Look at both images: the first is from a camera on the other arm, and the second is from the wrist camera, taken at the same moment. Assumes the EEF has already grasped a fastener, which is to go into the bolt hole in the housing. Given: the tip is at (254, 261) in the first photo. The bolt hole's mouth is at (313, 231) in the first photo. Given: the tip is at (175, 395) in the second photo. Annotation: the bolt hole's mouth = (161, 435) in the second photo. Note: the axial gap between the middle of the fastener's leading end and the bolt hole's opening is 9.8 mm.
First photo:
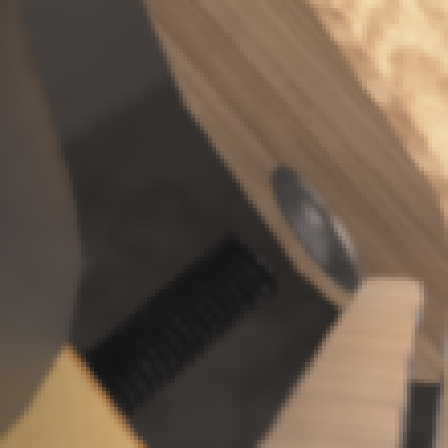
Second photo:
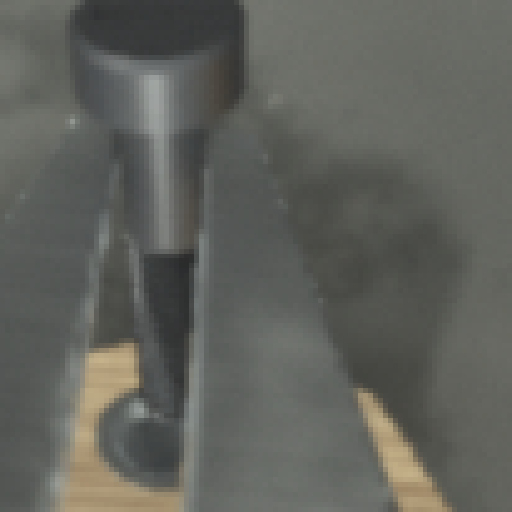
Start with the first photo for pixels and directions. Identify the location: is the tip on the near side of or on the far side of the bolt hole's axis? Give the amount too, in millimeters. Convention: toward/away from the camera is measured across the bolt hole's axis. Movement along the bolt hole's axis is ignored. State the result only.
far side, 1 mm
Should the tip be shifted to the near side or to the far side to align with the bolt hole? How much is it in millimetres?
near side, 1 mm
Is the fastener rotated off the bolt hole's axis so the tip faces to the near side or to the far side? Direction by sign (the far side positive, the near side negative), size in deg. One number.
+5
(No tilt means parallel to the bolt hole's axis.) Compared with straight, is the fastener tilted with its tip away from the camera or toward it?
It's tilted with its tip away from the camera.
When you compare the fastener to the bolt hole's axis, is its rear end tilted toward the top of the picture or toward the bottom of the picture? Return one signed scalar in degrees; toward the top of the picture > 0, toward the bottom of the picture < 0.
-6
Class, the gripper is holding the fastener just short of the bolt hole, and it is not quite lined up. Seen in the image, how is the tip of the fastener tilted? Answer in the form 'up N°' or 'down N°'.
up 6°
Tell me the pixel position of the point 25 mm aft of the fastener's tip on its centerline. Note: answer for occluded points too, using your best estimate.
(126, 368)
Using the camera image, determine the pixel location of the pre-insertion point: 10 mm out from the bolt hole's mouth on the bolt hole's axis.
(259, 268)
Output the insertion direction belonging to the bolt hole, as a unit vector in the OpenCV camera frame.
[0.79, -0.55, 0.26]
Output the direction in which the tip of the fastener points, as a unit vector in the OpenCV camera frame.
[0.71, -0.62, 0.33]
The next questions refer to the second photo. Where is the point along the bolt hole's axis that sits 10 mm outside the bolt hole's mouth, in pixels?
(166, 395)
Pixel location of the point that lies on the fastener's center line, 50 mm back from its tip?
(163, 161)
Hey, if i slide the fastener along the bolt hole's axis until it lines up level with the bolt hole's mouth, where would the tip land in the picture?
(170, 434)
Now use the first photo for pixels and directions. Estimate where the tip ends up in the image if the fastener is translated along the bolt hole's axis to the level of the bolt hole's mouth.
(307, 225)
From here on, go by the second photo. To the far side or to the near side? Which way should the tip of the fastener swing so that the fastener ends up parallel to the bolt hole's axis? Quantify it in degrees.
near side, 3°
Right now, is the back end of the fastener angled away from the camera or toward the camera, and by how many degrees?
Toward the camera, 3 degrees
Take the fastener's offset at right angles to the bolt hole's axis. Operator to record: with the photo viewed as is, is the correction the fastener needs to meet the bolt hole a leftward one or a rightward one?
Leftward
